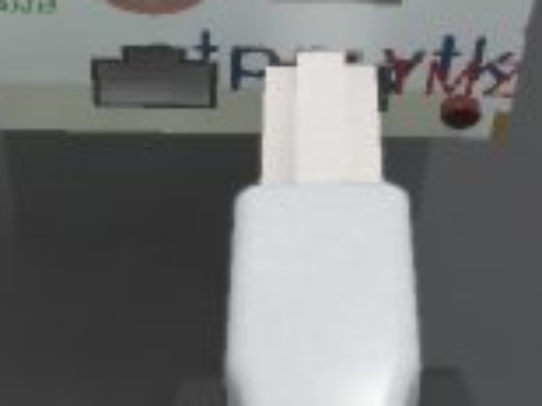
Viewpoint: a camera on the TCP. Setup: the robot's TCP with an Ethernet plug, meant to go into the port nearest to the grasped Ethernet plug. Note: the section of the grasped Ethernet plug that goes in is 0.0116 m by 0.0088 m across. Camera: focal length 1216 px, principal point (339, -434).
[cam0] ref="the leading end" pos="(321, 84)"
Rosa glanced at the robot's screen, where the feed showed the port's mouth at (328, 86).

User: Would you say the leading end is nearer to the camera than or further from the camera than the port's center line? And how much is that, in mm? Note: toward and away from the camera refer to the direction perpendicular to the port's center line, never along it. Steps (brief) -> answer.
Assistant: Leading end at (321, 84), port at (328, 86)
Gap along the axis ≈ 0.5 mm
Pushed straight in, it lands at (321, 80)
Its miss has a component of 6.1 px nearer to the camera
Scale that way ≈ 5.77 px/mm
Offset = 6.1 / 5.77 = 1.1 mm
=> Nearer, 1.1 mm
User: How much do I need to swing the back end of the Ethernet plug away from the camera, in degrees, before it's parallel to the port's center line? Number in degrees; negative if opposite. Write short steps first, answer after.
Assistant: Leading end at (321, 84)
30 mm back along its center line: (323, 385)
If it were straight, that would be at (323, 396)
The difference has a component of 10.4 px nearer to the camera
At about 5.67 px/mm, that's 10.4 / 5.67 = 1.8 mm
Its back end leans asin(1.8 / 30) = 3° that way, so its leading end points further from the camera
=> 3
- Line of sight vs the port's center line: 55°
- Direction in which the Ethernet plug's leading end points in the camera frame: [-0.02, -0.48, 0.88]
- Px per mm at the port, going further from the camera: 5.7
